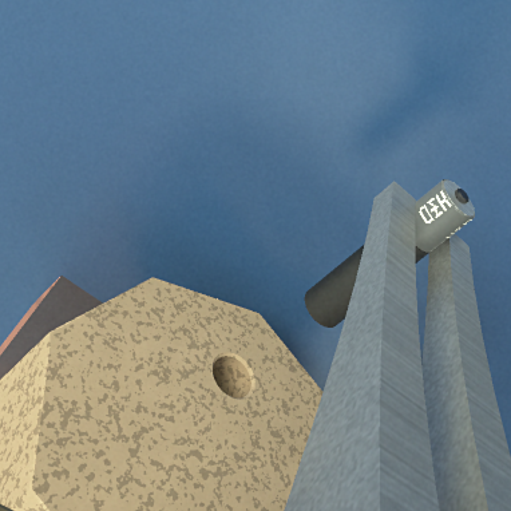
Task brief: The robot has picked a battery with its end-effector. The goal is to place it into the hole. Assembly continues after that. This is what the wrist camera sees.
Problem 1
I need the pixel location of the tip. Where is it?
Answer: (320, 308)
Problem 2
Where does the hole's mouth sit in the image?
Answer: (234, 375)
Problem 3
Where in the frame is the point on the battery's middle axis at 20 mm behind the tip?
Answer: (380, 261)
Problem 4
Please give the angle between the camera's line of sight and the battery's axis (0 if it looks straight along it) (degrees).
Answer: 56
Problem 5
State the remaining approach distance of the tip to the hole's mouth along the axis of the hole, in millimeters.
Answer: 36.5 mm
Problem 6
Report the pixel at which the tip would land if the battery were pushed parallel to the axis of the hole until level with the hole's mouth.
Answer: (223, 386)
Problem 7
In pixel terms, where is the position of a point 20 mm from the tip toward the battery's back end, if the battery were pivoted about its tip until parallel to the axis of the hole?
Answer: (380, 261)
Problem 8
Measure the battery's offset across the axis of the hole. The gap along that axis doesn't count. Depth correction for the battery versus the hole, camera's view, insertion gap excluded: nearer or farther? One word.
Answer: farther
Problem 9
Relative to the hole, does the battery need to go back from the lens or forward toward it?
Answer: Back from the lens, 5.4 mm.
